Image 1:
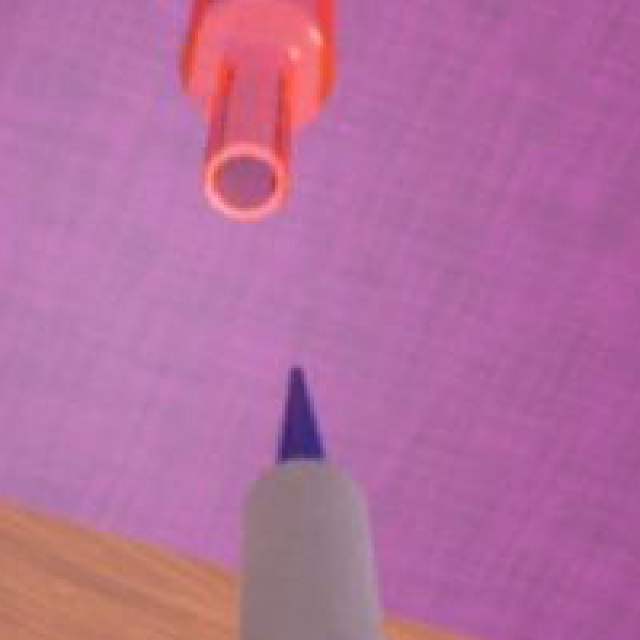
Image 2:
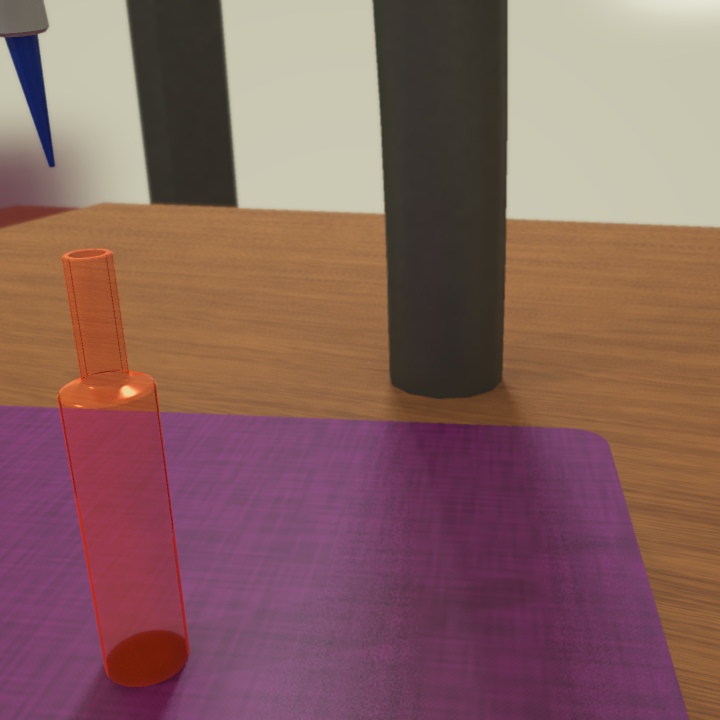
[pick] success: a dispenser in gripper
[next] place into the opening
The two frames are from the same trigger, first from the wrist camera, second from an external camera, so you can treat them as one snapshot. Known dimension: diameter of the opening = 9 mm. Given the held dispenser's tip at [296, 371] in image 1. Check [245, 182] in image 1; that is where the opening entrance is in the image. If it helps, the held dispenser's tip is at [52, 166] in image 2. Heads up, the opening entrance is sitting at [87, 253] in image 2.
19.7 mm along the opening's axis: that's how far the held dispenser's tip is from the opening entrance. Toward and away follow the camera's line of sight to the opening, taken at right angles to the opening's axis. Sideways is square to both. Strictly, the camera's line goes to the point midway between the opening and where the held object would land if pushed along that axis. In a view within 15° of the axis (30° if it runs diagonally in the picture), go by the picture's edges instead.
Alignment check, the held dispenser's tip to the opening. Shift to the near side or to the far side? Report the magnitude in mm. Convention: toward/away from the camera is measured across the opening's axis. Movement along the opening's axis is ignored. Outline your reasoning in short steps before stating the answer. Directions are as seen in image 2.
Image 2: tip at [52, 166], opening at [87, 253]
Image 1: tip at [296, 371], opening at [245, 182]
Let g be the gap along the axis, d the offset away from image 2's camera, and s the offset to the right in image 2
s ≈ -5.0 mm
In image 2 it looks 22.7 mm out along the axis: 0.98 g + 0.2 d = 22.7
In image 1 it looks 23.2 mm out along the axis: 0.5 g + 0.84 d + 0.22 s = 23.2
Solving: g = 19.6 mm, d = 17.2 mm
Answer: Near side, 17.2 mm
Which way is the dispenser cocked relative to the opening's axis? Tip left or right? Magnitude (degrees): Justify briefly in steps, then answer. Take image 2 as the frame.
Tip at [52, 166]
30 mm back along its center line: [22, 41]
If it were straight, that would be at [32, 40]
The difference has a component of 9.4 px left
At about 4.47 px/mm, that's 9.4 / 4.47 = 2.1 mm
Its tail end leans asin(2.1 / 30) = 4° that way, so its tip points right
Answer: Right, 4°
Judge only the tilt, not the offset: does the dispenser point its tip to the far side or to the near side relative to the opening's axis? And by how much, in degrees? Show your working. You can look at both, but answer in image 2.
If it were straight, the dispenser would be seen about 84° from end-on
It's seen about 75° from end-on
Its tail end leans 84 - 75 = 9° to the near side, so its tip points to the far side
Answer: Far side, 9°
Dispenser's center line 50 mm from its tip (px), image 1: [309, 619]
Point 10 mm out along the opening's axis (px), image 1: [240, 221]
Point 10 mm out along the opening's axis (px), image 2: [80, 213]
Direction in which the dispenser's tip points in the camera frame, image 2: [0.04, 0.86, 0.51]
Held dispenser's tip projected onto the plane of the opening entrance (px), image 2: [64, 242]
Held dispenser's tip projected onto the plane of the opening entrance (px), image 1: [299, 284]
